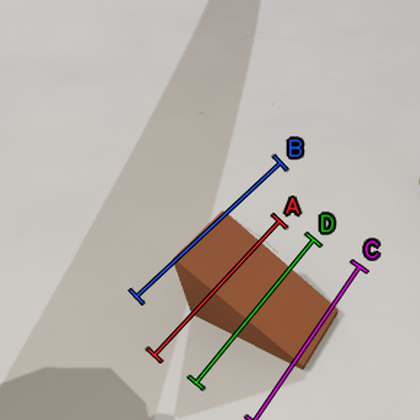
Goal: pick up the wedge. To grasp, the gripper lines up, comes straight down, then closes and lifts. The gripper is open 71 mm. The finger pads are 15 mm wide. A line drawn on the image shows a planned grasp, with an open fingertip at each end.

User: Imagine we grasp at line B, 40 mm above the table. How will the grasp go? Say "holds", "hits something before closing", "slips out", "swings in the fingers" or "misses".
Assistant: misses
